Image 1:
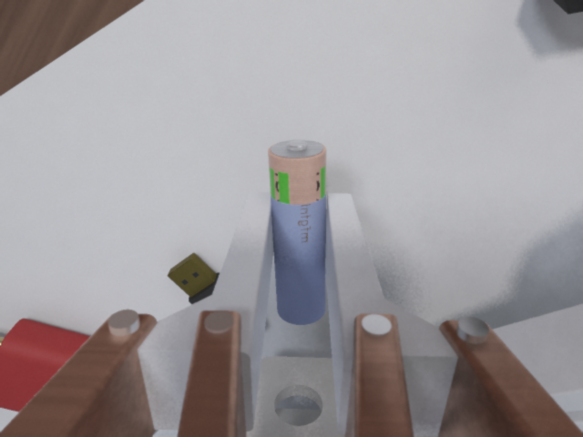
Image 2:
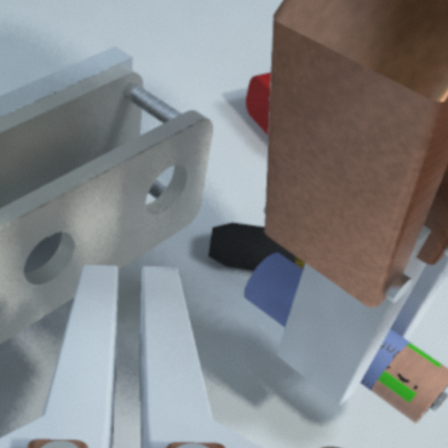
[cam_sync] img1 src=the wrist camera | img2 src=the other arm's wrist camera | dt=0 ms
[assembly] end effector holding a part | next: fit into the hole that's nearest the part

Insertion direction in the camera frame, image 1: [-0.01, 0.88, 0.48]
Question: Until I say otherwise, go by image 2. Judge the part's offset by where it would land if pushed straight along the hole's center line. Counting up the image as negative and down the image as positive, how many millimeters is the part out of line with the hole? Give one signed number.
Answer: +3.1 mm
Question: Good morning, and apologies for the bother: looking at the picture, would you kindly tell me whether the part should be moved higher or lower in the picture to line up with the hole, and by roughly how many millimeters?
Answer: Higher, by 3.1 mm
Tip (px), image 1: (301, 309)
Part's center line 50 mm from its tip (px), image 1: (297, 148)
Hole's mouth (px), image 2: (166, 190)
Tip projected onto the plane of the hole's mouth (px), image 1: (299, 392)
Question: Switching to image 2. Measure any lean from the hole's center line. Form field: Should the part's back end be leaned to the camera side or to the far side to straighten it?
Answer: The back end should be leaned 2° to the camera side.
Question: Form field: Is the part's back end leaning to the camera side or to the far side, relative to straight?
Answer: The back end leans 2° to the far side.
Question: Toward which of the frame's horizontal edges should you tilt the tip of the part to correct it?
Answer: Toward the top edge
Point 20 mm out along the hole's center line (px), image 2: (219, 229)
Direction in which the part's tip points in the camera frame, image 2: [-0.69, -0.57, 0.44]
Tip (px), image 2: (261, 275)
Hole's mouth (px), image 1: (298, 404)
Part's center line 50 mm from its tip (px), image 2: (437, 399)
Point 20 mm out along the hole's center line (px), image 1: (299, 359)
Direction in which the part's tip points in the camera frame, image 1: [0.03, 0.88, 0.47]
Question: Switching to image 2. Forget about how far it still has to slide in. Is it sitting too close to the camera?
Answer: No
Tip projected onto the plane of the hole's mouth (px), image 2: (165, 203)
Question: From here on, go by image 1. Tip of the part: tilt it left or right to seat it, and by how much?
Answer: Left by 2°
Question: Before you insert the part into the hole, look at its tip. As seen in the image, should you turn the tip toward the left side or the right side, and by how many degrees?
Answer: The left side, 2 degrees
